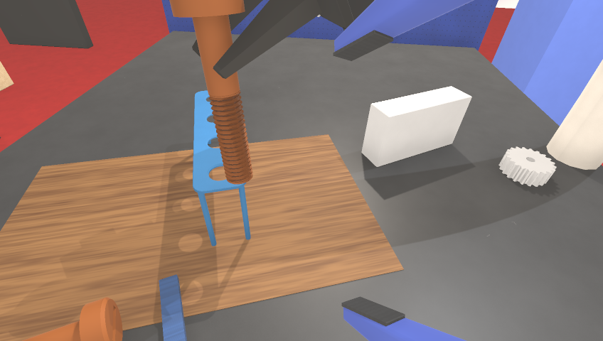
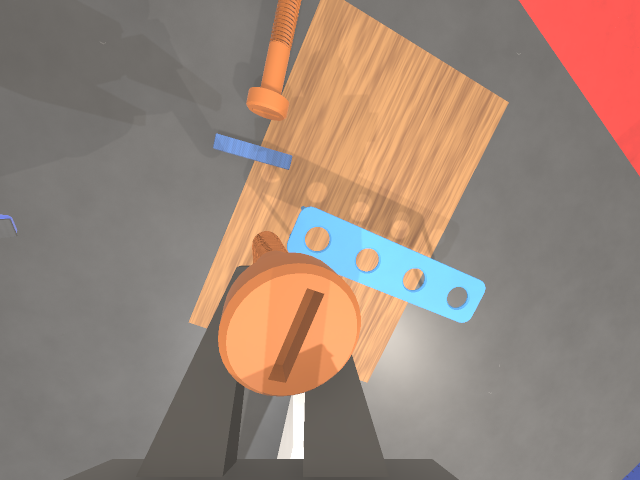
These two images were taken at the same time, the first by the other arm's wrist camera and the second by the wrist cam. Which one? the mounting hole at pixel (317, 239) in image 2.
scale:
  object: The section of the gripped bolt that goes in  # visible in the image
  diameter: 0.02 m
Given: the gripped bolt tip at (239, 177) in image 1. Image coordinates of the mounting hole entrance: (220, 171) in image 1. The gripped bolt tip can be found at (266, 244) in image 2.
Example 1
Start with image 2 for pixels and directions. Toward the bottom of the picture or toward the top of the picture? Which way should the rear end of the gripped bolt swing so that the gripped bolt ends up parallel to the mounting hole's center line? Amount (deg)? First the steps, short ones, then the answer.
Leading end at (266, 244)
50 mm back along its center line: (272, 262)
If it were straight, that would be at (257, 261)
The difference has a component of 2.5 px toward the bottom of the picture
At about 1.87 px/mm, that's 2.5 / 1.87 = 1.3 mm
Its rear end leans asin(1.3 / 50) = 1° that way, so its leading end points toward the top of the picture
=> Up, 1°
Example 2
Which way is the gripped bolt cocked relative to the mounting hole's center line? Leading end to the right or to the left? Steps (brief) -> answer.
Leading end at (266, 244)
50 mm back along its center line: (272, 262)
If it were straight, that would be at (257, 261)
The difference has a component of 14.8 px to the right
At about 1.95 px/mm, that's 14.8 / 1.95 = 7.6 mm
Its rear end leans asin(7.6 / 50) = 9° that way, so its leading end points to the left
=> Left
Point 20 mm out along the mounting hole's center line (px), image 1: (217, 152)
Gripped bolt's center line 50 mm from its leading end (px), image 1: (228, 112)
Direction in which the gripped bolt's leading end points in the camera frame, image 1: [0.04, 0.85, 0.53]
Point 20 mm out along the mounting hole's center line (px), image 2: (320, 243)
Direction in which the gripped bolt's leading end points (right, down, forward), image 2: [-0.26, -0.18, 0.95]
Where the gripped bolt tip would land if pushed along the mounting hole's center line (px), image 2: (269, 239)
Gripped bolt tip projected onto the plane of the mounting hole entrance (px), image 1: (242, 198)
